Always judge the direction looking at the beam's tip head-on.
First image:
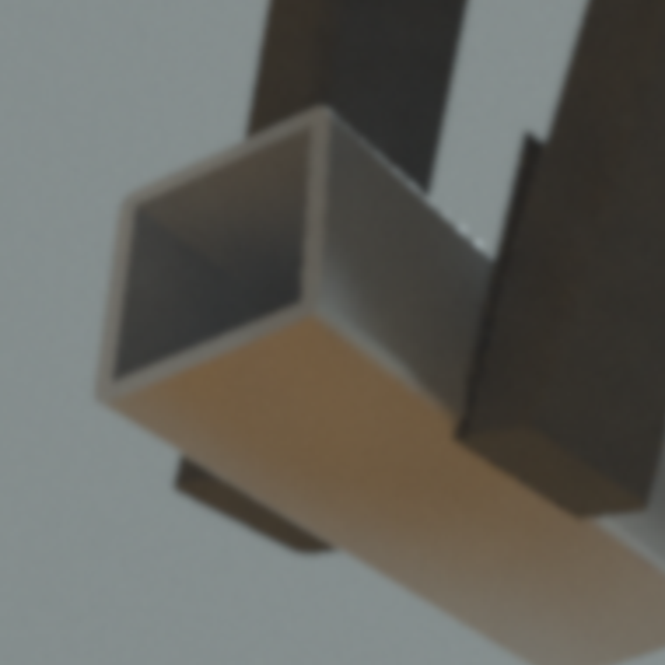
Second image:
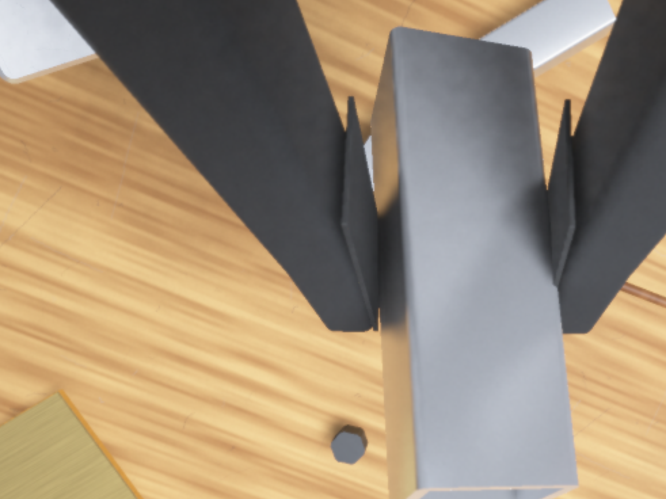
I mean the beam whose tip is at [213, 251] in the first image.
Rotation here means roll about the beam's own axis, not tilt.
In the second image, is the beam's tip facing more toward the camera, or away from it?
Away

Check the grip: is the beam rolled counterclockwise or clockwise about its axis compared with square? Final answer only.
Counterclockwise

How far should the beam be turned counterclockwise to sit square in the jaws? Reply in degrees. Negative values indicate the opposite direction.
-15.5
